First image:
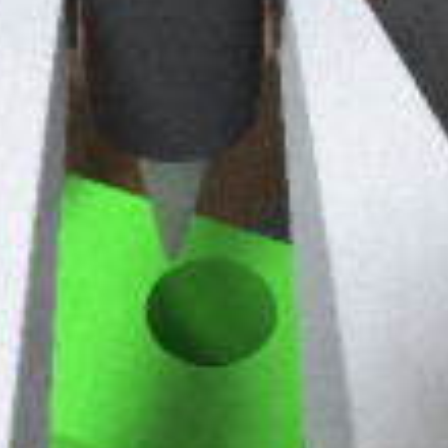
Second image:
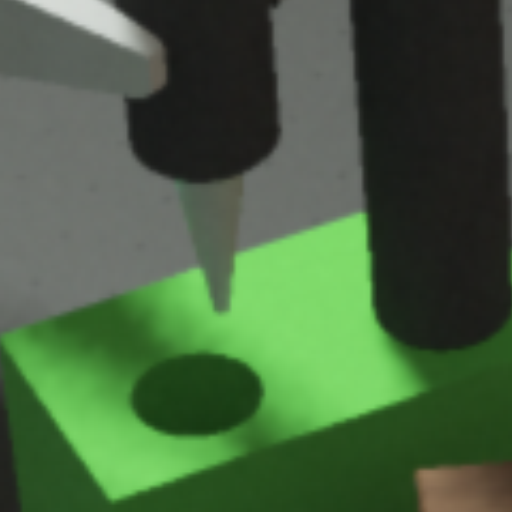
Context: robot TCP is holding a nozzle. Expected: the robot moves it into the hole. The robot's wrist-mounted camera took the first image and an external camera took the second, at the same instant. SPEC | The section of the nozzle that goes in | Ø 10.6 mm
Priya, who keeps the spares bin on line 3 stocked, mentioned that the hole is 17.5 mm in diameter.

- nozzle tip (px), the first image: (172, 255)
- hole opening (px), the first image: (211, 310)
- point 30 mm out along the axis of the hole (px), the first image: (214, 165)
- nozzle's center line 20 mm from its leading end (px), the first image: (172, 148)
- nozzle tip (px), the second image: (221, 309)
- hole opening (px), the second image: (196, 394)
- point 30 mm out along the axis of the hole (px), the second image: (177, 209)
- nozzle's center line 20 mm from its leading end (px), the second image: (210, 186)
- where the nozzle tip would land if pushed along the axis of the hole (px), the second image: (228, 378)
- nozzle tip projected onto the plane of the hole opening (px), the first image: (172, 305)
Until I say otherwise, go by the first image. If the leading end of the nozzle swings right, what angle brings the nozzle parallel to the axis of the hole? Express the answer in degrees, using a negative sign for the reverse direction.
1
